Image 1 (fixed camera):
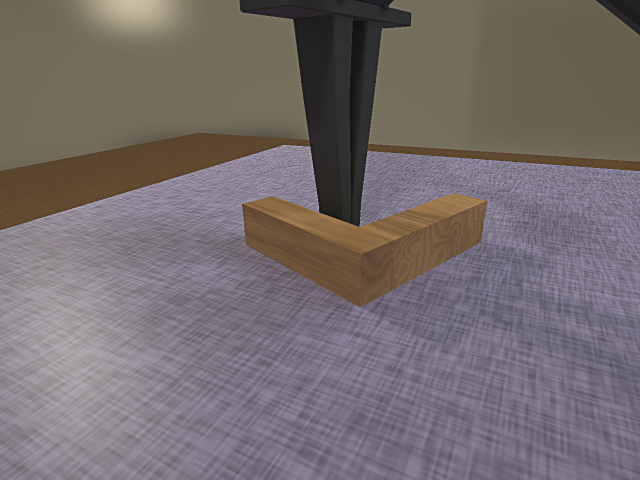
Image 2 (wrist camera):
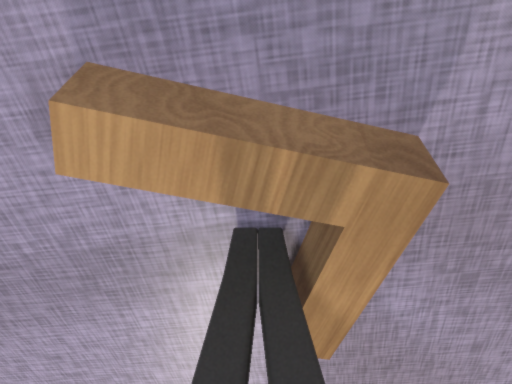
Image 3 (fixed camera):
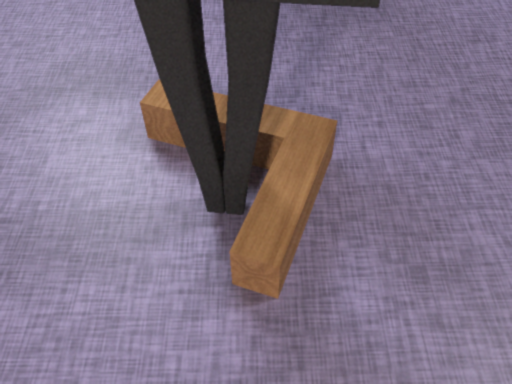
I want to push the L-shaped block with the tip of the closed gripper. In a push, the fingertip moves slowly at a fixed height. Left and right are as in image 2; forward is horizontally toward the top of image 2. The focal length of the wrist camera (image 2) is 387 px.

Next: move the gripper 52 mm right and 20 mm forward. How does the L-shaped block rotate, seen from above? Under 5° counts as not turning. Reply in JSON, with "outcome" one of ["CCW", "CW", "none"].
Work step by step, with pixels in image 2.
The push goes from (257, 242) to (434, 194).
In image 2, it goes mostly right.
The center of mass is at (290, 211). Projected to the push's height, it's at (289, 197).
The push's line passes below the center of mass.
Pushing right, below the center of mass, turns it counterclockwise.
Answer: {"outcome": "CCW"}

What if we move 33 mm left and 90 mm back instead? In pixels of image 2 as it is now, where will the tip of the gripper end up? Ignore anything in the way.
(186, 378)
